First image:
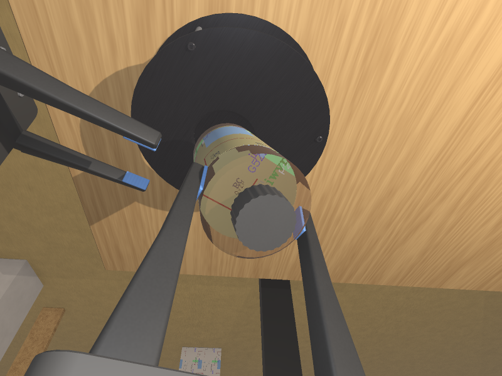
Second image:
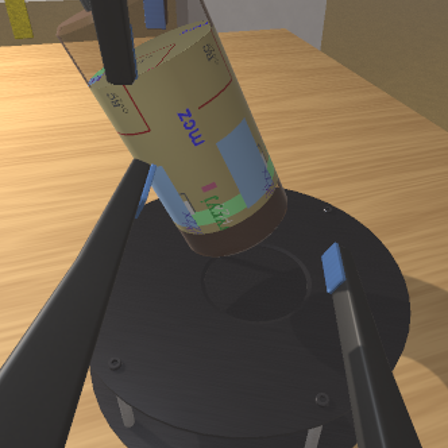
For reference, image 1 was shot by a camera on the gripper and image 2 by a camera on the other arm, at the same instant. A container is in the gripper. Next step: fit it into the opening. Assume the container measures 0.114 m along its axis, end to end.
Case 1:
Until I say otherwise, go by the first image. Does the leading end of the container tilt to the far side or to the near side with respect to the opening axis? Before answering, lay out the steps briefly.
Leading end at (226, 156)
50 mm back along its center line: (238, 175)
If it were straight, that would be at (223, 202)
The difference has a component of 23.2 px to the near side
At about 1.23 px/mm, that's 23.2 / 1.23 = 18.9 mm
Its back end leans asin(18.9 / 50) = 22° that way, so its leading end points to the far side
=> Far side

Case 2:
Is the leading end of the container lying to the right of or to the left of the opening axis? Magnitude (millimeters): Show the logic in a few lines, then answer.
Leading end at (226, 156), opening at (224, 139)
Gap along the axis ≈ 37.9 mm
Pushed straight in, it lands at (228, 130)
Its miss has a component of 3.9 px right
Scale that way ≈ 1.17 px/mm
Offset = 3.9 / 1.17 = 3.3 mm
=> Right, 3.3 mm

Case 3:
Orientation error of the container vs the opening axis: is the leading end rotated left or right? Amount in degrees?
Left, 9 degrees

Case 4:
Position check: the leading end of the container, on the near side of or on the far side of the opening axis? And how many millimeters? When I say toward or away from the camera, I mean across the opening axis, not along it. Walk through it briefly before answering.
The first image: leading end at (226, 156), opening at (224, 139)
The second image: leading end at (237, 220), opening at (256, 279)
Let g be the gap along the axis, d the offset away from the first image's camera, and s the offset to the right in the first image
s ≈ 3.3 mm
In the first image it looks 11.9 mm out along the axis: 0.53 g + 0.85 d - 0.01 s = 11.9
In the second image it looks -10.1 mm across the axis (right is positive): 0.92 d - 0.4 s = -10.1
Solving: g = 37.8 mm, d = -9.5 mm
=> Near side, 9.5 mm

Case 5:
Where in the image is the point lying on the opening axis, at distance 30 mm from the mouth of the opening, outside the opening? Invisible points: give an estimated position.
(222, 160)

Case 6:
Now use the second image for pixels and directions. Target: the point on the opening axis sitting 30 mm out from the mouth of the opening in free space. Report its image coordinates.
(259, 233)

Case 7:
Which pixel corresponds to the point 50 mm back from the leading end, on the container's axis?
(188, 127)

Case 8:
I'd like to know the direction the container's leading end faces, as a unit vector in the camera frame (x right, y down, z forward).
[0.38, 0.75, 0.54]

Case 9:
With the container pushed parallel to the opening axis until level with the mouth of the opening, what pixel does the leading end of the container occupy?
(236, 278)

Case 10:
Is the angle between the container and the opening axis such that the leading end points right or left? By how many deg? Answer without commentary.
Right, 24 degrees
